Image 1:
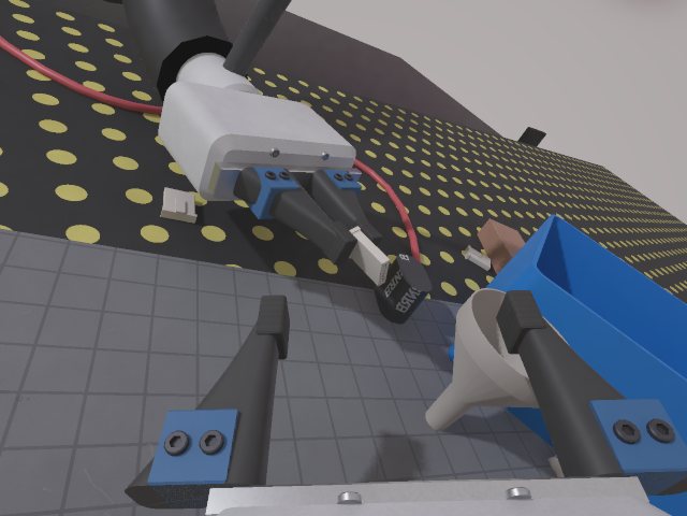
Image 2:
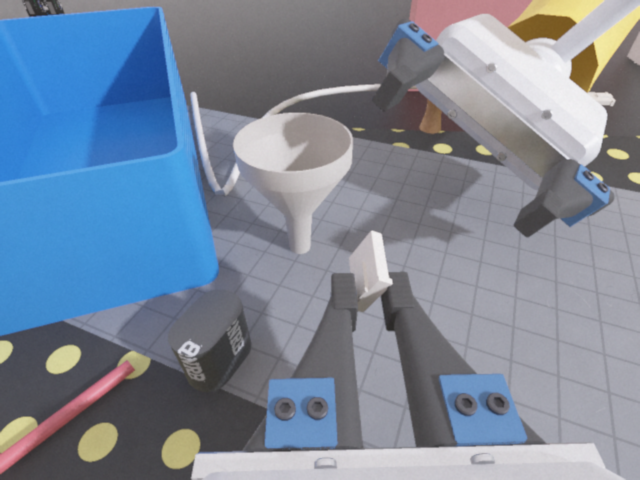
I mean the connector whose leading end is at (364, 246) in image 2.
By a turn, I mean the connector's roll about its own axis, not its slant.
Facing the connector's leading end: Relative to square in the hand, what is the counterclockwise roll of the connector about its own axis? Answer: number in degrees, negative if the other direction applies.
+26

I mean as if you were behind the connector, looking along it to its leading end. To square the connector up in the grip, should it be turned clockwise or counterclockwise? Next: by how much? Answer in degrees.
26° counterclockwise
